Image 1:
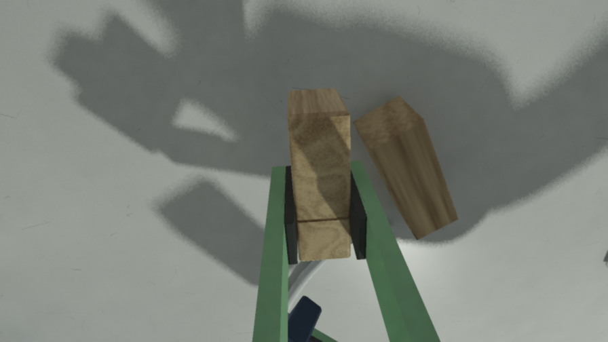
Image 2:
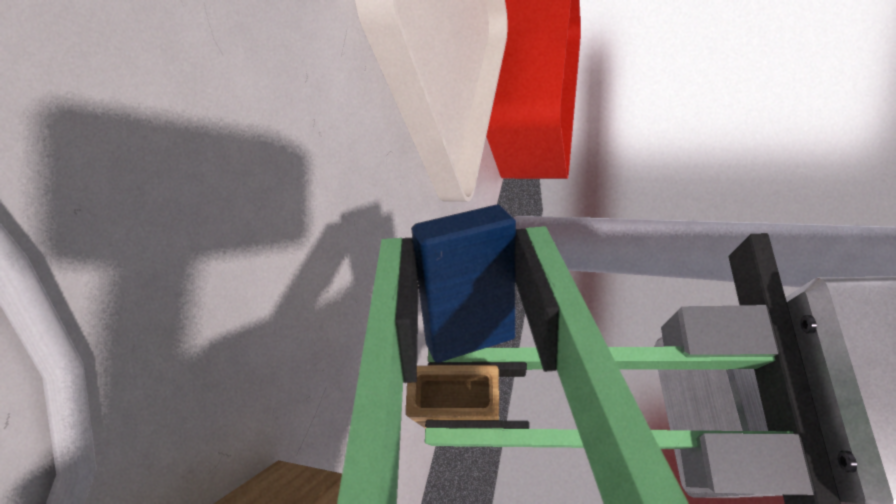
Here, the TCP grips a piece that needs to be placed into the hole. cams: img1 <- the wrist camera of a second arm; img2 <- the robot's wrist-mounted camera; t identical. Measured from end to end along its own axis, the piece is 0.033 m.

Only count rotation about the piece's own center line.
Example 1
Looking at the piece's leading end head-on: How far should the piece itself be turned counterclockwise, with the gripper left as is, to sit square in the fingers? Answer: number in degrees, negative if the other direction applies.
17
